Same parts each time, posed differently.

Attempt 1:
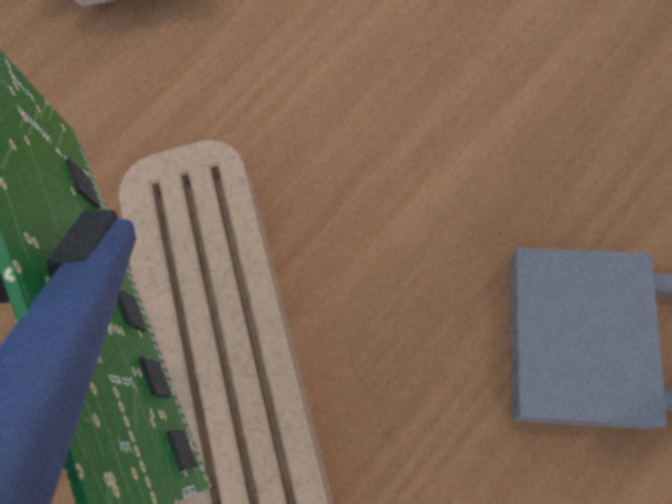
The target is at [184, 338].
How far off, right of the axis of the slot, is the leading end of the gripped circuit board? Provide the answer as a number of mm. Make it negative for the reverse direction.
-6.1
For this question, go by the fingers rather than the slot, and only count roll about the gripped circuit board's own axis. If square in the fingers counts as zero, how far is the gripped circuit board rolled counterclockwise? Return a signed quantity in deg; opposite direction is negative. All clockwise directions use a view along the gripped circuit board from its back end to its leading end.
22.8
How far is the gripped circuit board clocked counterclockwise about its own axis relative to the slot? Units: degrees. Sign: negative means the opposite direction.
8.8

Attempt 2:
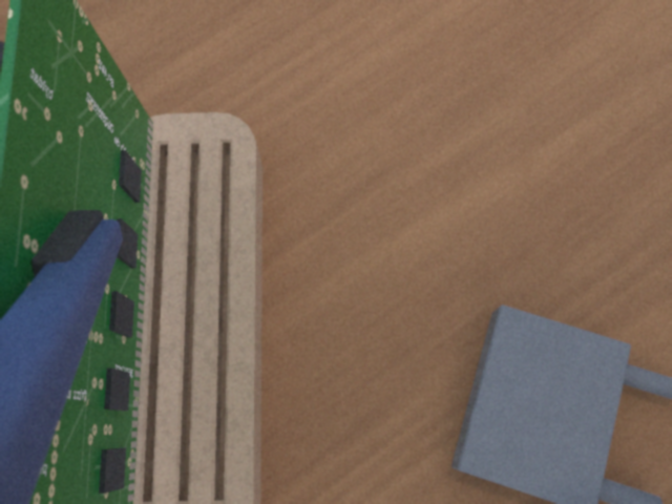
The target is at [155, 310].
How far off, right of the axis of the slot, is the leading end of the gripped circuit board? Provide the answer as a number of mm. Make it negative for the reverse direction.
0.0
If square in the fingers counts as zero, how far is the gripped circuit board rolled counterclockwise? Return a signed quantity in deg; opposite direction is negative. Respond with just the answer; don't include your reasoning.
0.0
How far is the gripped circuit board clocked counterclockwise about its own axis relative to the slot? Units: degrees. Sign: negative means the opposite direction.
0.0

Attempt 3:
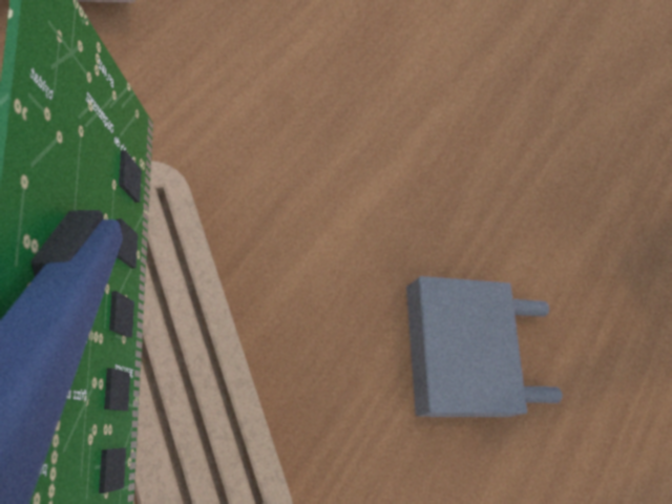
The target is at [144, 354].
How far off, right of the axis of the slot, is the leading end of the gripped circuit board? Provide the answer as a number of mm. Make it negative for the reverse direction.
-2.8
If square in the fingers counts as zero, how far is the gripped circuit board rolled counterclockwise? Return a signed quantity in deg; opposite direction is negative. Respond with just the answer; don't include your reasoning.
0.0
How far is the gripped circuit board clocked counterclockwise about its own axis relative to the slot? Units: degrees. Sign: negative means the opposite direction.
-18.9

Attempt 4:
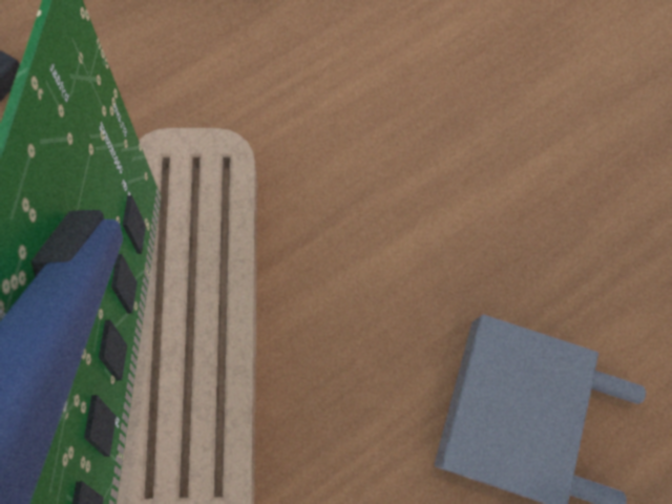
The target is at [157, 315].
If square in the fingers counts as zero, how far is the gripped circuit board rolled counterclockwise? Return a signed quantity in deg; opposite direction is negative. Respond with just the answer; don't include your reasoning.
0.6
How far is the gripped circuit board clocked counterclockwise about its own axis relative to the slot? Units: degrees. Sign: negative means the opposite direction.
0.0

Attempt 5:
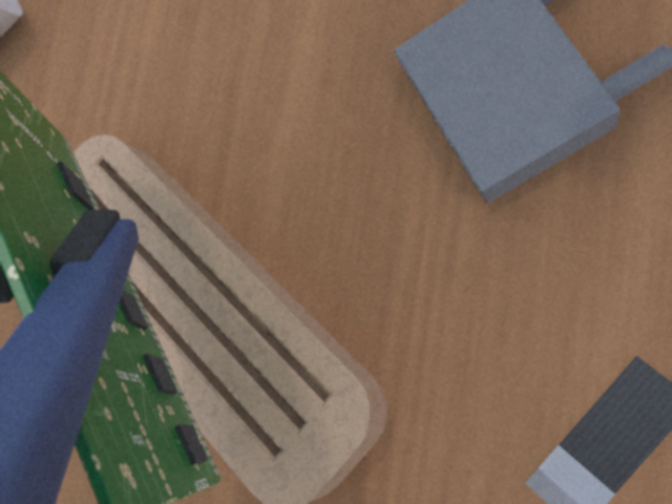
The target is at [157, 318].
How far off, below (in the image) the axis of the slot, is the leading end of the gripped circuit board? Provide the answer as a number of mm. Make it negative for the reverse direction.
-2.9
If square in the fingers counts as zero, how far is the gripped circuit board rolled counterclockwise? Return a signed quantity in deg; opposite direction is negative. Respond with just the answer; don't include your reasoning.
26.4
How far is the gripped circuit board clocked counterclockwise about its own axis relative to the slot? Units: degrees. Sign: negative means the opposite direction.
-18.1
